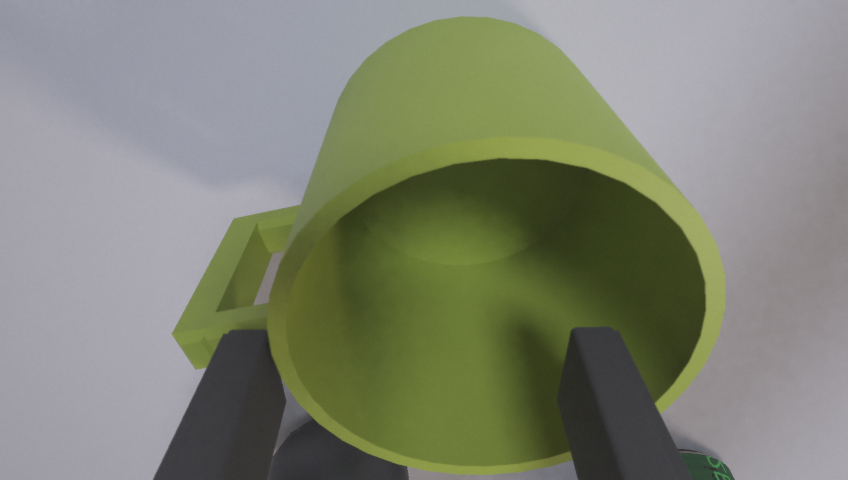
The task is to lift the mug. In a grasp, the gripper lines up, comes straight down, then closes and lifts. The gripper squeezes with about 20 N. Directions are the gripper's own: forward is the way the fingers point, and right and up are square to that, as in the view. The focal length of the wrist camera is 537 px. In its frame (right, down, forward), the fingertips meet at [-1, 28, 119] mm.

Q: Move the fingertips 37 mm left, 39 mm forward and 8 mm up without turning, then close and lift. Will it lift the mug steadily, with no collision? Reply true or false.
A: true

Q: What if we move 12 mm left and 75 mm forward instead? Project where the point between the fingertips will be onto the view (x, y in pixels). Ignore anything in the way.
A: [384, 199]
